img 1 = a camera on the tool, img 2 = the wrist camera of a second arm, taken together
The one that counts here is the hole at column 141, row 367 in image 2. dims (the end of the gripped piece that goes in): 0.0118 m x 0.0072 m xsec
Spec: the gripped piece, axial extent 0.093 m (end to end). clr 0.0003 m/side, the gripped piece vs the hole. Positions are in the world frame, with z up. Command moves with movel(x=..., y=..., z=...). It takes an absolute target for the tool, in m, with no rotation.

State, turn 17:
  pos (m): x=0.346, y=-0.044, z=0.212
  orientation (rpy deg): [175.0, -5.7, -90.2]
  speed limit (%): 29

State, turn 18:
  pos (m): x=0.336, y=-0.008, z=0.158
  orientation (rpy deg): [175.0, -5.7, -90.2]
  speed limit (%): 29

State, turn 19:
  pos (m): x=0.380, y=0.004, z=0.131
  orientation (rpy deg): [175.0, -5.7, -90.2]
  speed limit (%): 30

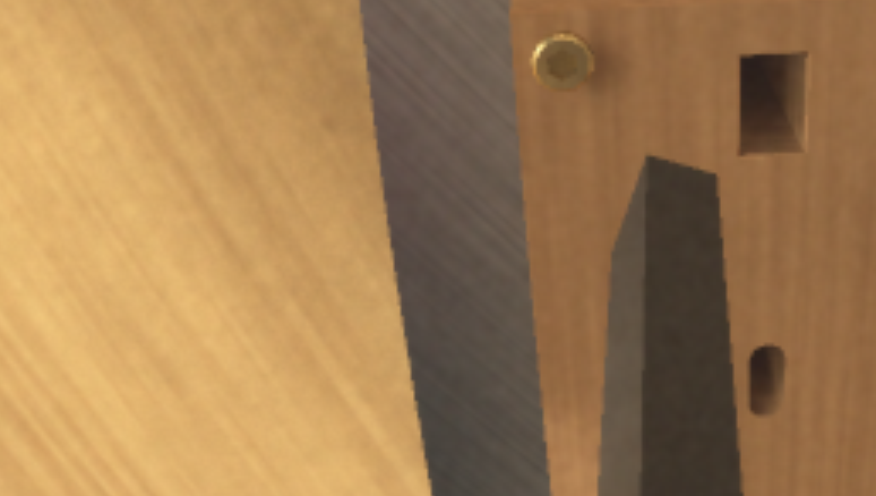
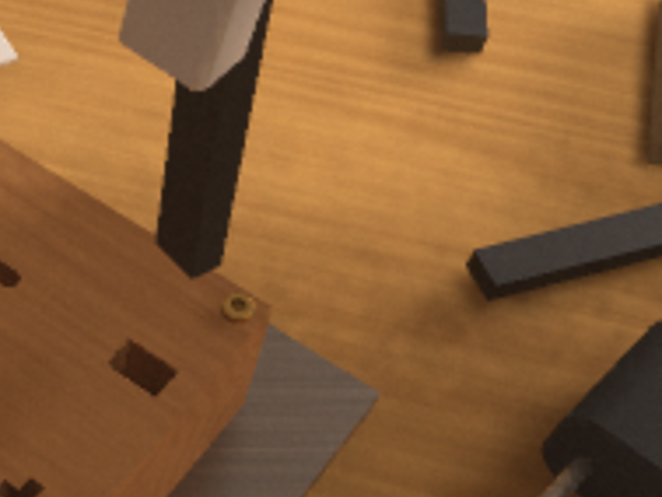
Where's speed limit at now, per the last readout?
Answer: 30%

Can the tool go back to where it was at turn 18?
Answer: movel(x=0.336, y=-0.008, z=0.158)

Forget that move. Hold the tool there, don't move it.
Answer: movel(x=0.380, y=0.004, z=0.131)

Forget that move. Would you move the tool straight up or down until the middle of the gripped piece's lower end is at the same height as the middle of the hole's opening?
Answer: movel(x=0.380, y=0.004, z=0.109)
